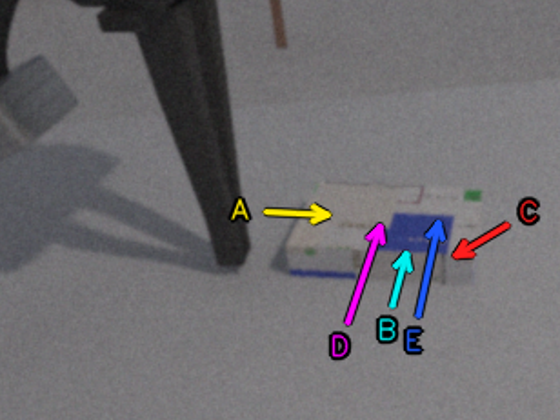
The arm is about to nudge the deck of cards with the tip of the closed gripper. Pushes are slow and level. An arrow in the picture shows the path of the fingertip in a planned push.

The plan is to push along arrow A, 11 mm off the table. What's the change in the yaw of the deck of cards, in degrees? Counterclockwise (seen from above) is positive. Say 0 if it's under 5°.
0
